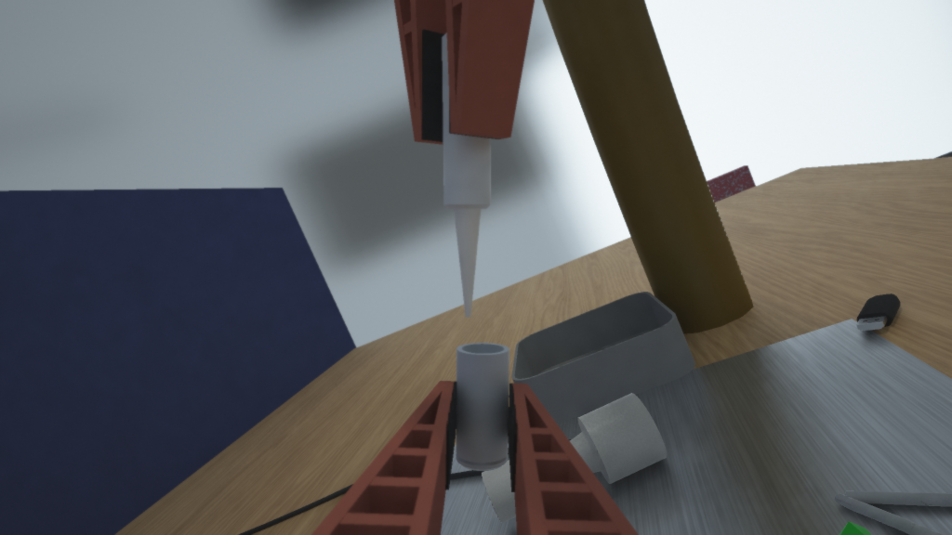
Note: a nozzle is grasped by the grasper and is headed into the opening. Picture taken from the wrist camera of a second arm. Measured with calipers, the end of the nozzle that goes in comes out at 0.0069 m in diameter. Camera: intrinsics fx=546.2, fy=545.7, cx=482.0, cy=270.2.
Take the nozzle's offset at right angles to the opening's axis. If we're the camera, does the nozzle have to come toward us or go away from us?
away from us

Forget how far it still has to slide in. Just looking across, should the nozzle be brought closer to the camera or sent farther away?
farther away

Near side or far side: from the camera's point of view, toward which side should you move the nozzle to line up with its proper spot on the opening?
Far side

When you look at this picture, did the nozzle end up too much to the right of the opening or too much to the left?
left

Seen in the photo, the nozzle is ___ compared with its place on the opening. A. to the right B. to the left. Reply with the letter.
B
